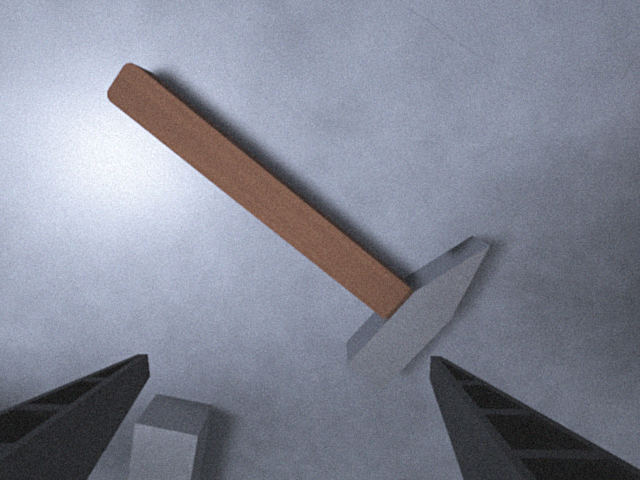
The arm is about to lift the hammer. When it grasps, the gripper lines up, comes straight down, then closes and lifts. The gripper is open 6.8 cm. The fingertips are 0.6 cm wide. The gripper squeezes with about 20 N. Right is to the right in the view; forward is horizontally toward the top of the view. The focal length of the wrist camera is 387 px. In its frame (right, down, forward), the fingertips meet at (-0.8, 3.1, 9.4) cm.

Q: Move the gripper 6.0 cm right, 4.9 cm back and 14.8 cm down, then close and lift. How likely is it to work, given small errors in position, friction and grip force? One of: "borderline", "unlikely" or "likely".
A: unlikely

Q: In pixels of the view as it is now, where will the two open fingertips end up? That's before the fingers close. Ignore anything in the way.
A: (354, 313) and (461, 314)

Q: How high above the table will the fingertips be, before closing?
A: 2.9 cm

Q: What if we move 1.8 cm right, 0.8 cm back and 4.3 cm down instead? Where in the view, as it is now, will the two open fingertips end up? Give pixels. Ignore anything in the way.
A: (254, 322) and (448, 323)

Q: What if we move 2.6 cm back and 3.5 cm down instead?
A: (201, 379) and (399, 381)

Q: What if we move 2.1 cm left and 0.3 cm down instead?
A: (71, 358) and (341, 360)

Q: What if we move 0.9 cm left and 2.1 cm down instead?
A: (150, 328) and (380, 330)
